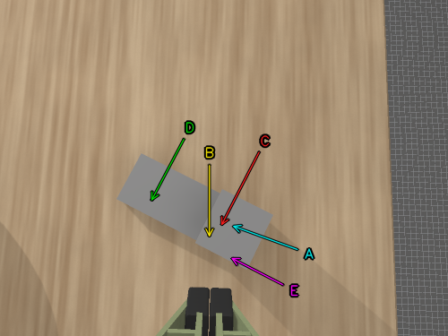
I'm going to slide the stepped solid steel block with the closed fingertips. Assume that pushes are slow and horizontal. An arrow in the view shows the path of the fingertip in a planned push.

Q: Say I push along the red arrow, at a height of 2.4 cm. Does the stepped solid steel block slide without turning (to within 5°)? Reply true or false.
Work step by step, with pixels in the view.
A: The push goes from (259, 151) to (221, 224).
In the view, it goes mostly down.
The center of mass is at (209, 217).
The push's line passes right of the center of mass.
Pushing down, right of the center of mass, turns it clockwise.
Answer: false
